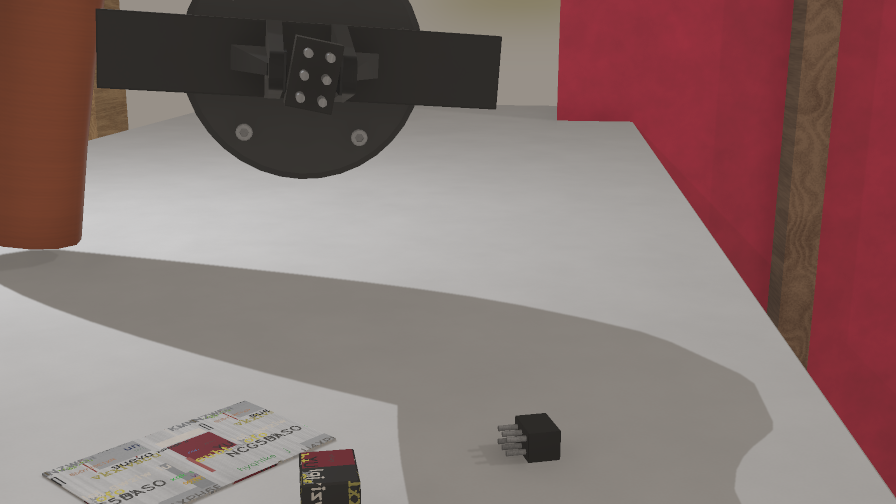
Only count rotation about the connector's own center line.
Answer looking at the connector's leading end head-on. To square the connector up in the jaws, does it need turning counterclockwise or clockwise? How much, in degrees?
Counterclockwise, 9°
